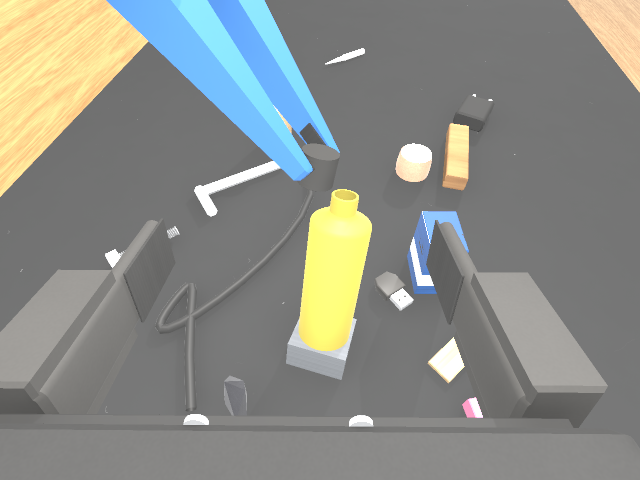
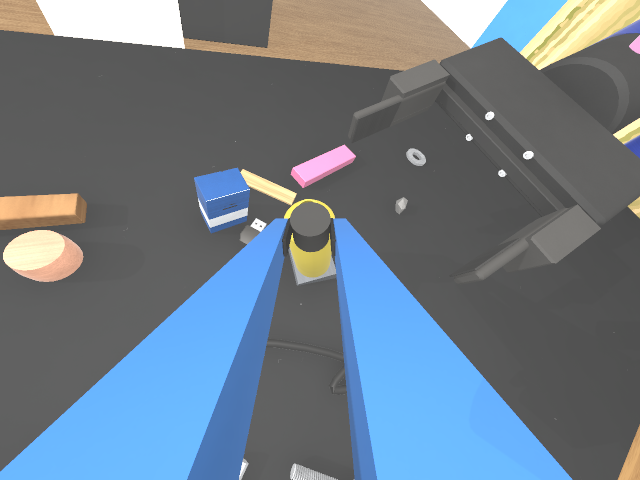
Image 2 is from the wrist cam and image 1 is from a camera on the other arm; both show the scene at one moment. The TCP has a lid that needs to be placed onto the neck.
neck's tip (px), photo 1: [345, 195]
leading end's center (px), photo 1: [314, 182]
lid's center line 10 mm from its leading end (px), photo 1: [318, 165]
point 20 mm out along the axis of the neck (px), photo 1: [351, 158]
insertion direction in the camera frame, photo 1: [-0.11, 0.83, 0.54]
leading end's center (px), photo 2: [311, 236]
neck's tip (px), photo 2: [308, 209]
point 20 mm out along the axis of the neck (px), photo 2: [306, 189]
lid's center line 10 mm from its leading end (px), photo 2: [310, 226]
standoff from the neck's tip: 2.0 mm
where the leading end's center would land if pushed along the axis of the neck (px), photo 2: [311, 237]
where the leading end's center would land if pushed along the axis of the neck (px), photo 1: [314, 186]
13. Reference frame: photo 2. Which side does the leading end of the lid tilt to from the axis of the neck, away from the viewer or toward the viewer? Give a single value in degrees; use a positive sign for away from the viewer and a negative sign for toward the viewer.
-6
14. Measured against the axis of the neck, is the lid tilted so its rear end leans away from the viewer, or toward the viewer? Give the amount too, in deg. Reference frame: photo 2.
6 deg away
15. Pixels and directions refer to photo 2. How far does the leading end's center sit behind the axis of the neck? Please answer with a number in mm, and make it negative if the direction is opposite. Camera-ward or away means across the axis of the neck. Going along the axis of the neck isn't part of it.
-17.9
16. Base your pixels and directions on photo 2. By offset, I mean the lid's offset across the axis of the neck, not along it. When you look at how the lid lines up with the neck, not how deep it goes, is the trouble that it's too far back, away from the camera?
No
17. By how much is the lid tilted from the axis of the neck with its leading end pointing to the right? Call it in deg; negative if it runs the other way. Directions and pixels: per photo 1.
-5
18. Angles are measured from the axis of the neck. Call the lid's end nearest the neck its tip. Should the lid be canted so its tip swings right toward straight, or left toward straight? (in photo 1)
Right
